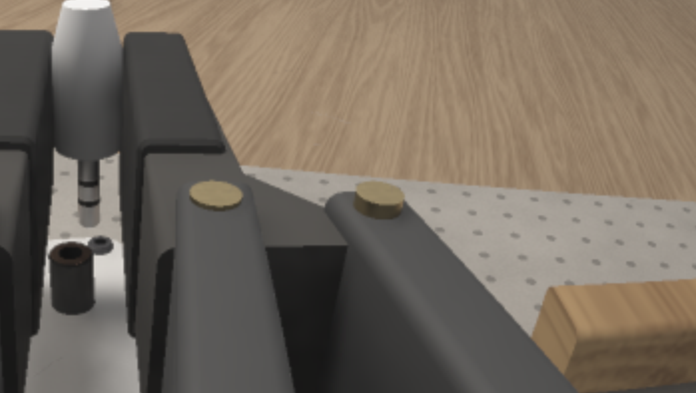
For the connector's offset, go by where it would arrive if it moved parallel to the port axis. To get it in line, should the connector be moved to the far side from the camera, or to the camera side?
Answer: To the camera side, 3 mm.
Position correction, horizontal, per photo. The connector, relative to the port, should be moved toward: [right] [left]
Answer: Left
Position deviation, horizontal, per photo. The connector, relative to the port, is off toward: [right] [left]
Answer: Right
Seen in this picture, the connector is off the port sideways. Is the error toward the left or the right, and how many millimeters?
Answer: Toward the right, 3 mm
